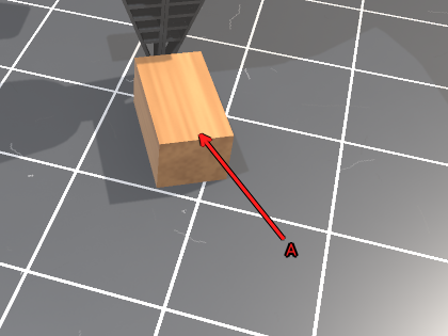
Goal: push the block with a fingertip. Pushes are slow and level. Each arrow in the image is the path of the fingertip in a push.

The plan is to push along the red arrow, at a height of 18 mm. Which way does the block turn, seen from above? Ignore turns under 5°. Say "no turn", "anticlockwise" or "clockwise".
no turn
